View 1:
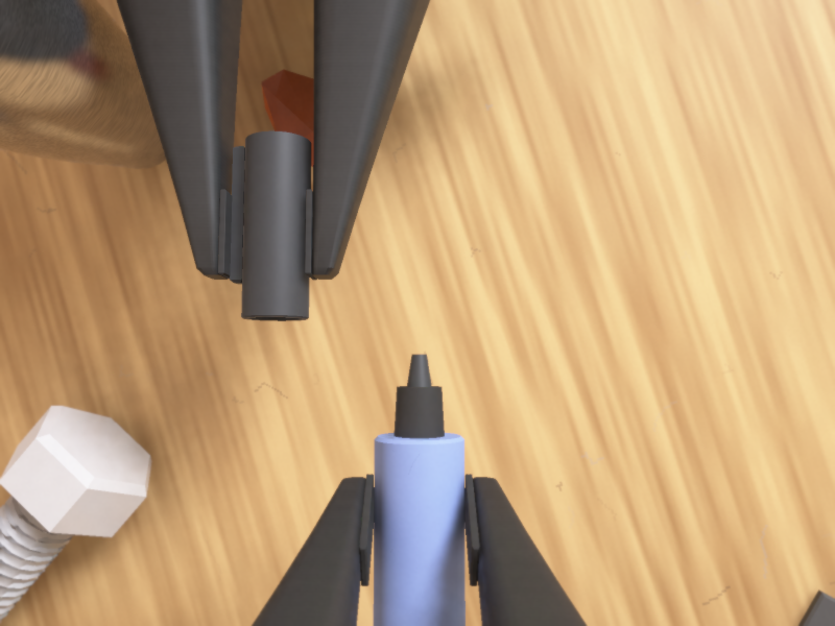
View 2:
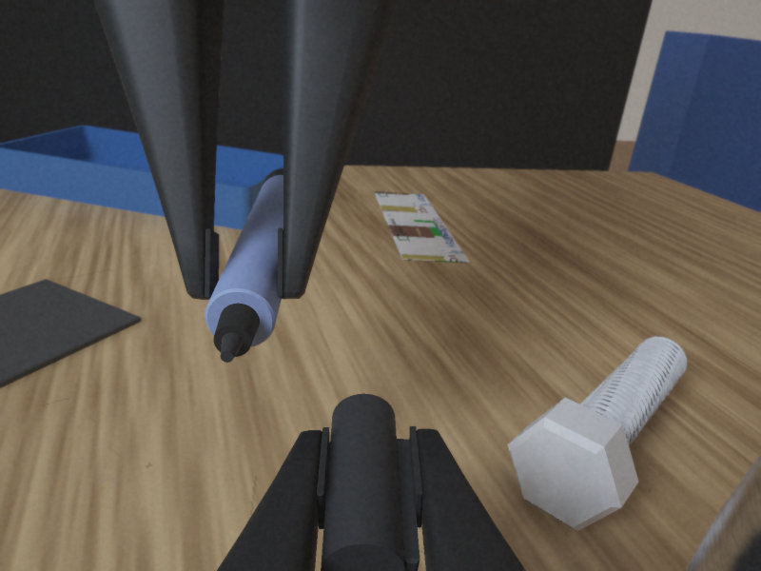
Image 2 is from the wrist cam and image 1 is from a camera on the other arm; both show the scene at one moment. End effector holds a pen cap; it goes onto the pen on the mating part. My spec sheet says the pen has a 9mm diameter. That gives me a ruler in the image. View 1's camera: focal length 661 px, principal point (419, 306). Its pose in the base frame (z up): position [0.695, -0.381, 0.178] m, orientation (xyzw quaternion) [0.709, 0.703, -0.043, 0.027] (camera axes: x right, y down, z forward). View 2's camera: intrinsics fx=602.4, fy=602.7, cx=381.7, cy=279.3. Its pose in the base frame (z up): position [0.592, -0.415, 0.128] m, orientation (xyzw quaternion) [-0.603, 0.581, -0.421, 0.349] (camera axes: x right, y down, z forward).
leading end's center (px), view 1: (275, 318)
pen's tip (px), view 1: (419, 354)
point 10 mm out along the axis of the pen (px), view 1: (419, 298)
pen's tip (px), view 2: (226, 357)
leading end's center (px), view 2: (363, 417)
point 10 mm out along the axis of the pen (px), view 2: (216, 387)
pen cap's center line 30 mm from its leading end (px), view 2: (363, 541)
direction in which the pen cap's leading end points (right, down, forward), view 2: [-0.02, -0.47, 0.88]
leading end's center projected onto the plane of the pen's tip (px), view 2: (363, 395)
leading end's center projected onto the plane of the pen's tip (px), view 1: (274, 355)
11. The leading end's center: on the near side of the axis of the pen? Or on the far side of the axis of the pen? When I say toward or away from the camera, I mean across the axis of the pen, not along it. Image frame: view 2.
far side
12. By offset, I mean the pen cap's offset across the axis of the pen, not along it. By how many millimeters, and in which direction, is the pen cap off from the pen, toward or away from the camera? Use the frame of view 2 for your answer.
4.9 mm away from the camera
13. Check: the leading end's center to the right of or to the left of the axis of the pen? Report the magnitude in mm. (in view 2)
right, 29.8 mm
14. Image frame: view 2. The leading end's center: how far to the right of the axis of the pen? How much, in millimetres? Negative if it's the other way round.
29.8
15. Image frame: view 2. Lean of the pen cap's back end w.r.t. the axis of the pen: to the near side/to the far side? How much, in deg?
0 degrees
